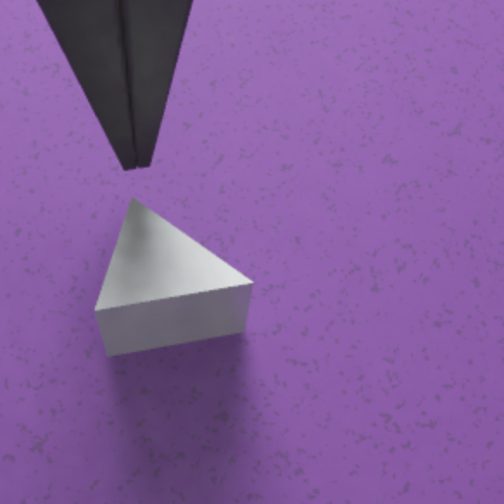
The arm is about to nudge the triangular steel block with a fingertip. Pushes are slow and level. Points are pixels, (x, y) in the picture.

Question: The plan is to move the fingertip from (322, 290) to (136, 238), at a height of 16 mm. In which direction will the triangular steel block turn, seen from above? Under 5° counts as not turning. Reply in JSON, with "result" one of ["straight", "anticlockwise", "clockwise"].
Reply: {"result": "anticlockwise"}
